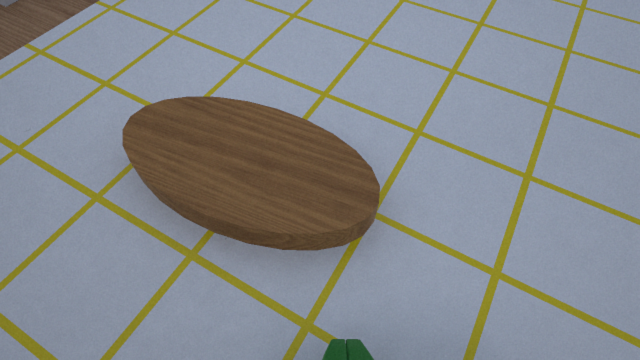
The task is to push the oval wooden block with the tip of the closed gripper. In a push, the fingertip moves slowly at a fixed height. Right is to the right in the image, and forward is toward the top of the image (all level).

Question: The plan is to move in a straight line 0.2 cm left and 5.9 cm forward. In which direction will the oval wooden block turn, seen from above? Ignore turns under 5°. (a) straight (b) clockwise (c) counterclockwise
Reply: c

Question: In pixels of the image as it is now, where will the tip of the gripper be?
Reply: (336, 198)

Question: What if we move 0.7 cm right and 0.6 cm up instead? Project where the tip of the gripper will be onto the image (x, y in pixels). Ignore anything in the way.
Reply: (367, 340)
